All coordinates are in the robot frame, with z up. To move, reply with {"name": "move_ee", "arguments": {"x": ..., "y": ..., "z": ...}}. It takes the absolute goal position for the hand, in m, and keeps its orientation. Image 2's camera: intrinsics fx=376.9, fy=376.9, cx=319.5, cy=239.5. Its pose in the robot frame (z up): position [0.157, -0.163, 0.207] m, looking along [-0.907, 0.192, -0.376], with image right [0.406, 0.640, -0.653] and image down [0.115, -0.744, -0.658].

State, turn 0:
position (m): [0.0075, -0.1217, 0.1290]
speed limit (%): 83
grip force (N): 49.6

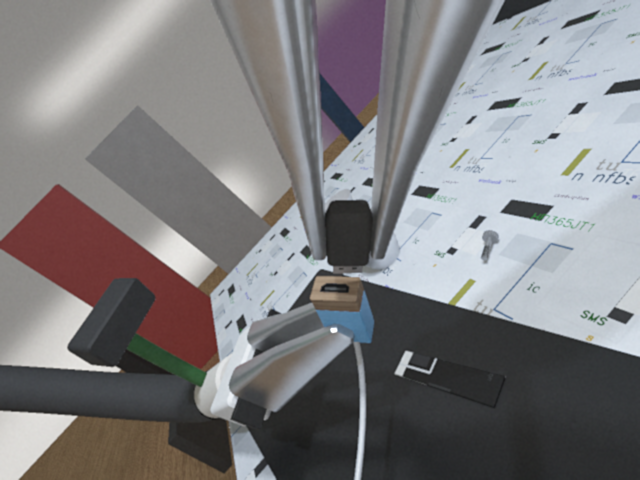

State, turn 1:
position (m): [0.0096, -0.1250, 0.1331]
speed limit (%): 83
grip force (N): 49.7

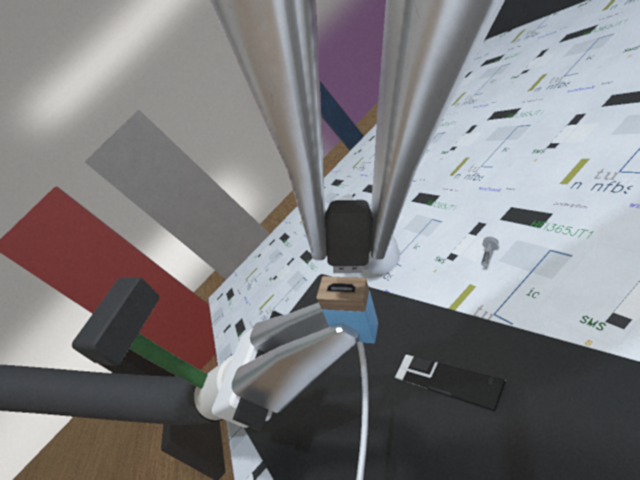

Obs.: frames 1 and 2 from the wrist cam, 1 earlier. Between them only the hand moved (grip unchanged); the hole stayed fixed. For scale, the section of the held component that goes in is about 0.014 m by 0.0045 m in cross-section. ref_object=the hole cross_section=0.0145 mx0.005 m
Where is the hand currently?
[0.0096, -0.1250, 0.1331]
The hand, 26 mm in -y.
{"name": "move_ee", "arguments": {"x": 0.0096, "y": -0.1510, "z": 0.1331}}
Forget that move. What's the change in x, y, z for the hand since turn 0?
[0.0021, -0.0033, 0.0041]
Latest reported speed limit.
83%
